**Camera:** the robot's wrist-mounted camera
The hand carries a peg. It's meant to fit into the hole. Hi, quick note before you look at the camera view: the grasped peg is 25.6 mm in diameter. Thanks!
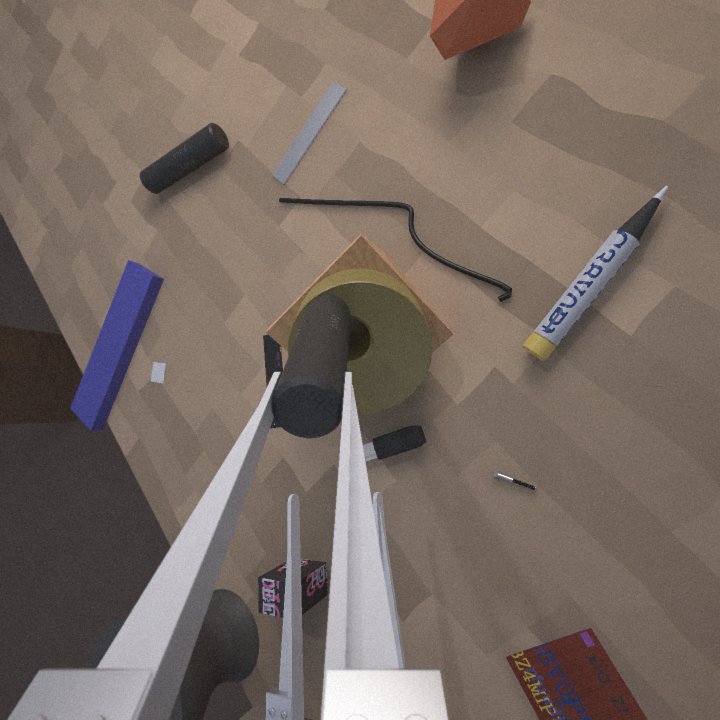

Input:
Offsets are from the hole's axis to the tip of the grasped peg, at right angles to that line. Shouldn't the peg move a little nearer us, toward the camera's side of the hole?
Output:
No
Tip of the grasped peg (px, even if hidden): (328, 314)
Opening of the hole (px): (346, 340)
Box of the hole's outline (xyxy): [323, 318, 370, 362]
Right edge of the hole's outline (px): (370, 344)
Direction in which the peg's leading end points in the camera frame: [0.00, -0.43, 0.90]
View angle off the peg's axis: 19°
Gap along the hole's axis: 0.1 mm
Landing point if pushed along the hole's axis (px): (328, 314)
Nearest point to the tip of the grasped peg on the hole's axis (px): (346, 340)
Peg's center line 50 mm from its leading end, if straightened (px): (321, 347)
